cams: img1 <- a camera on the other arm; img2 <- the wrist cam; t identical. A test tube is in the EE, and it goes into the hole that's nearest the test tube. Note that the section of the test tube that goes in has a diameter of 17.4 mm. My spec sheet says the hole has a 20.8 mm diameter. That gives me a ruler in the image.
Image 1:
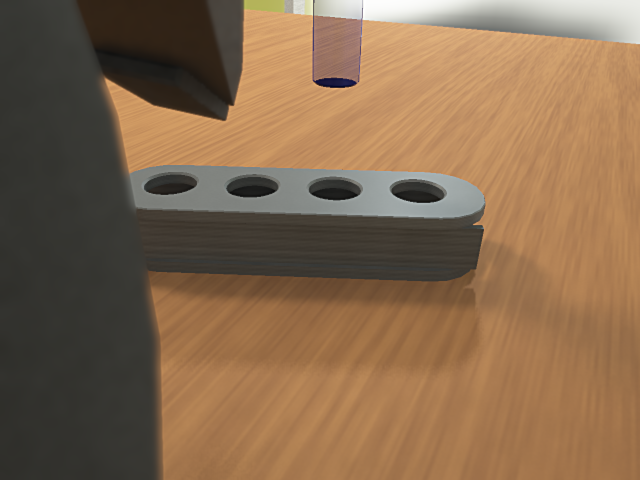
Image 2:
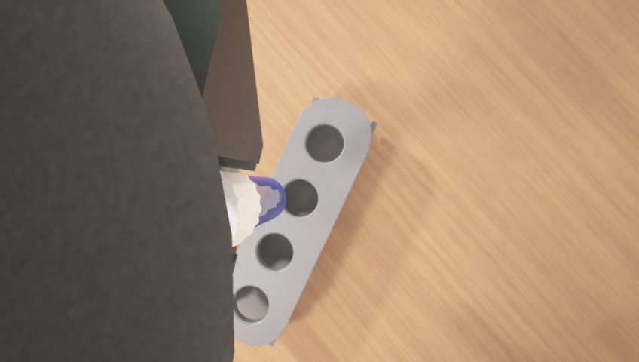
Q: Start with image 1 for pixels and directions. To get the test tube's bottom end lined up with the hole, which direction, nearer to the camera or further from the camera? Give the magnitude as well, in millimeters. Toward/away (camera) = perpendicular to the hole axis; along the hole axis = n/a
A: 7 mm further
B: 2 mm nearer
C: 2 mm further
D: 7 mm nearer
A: D
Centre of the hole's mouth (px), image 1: (334, 187)
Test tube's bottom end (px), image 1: (335, 82)
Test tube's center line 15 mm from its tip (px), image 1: (337, 39)
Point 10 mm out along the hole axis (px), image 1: (335, 164)
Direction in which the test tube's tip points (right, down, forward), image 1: [-0.02, 0.86, 0.50]
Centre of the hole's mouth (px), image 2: (299, 198)
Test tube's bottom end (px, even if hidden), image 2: (265, 198)
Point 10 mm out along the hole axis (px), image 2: (295, 199)
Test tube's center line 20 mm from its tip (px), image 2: (246, 201)
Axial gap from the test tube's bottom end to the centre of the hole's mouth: 40 mm
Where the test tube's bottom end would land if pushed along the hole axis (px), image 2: (287, 194)
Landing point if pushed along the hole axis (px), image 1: (332, 181)
